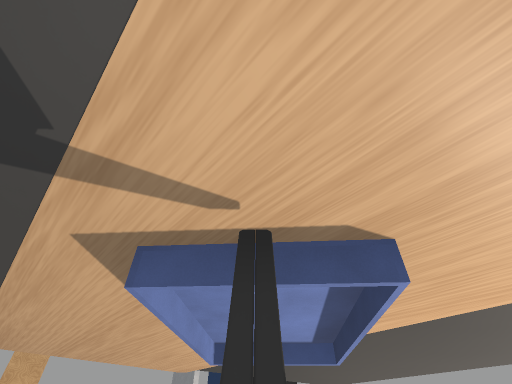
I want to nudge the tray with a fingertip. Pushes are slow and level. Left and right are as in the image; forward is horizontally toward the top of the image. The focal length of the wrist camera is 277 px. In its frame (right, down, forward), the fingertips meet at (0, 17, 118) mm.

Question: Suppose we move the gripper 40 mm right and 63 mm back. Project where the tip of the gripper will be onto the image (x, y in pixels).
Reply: (322, 290)

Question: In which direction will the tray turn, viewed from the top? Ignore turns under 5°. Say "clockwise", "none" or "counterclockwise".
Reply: clockwise

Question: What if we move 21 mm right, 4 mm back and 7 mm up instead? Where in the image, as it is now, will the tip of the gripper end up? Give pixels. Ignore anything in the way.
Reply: (306, 253)
